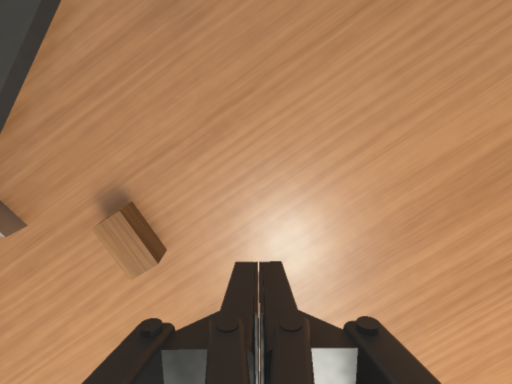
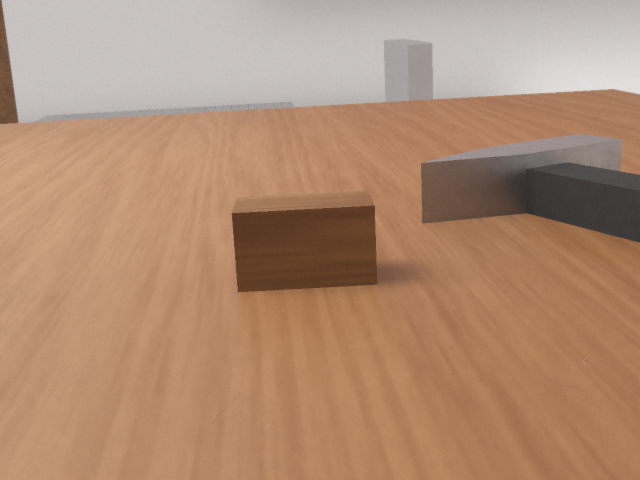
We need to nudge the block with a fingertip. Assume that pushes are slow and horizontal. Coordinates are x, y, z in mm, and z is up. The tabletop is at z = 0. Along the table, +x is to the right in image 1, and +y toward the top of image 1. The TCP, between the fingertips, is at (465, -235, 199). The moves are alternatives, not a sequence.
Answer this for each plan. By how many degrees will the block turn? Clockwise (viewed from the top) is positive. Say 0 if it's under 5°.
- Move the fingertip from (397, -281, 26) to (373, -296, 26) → 32
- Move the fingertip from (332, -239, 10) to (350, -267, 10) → 0
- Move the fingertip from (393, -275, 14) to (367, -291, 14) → 31
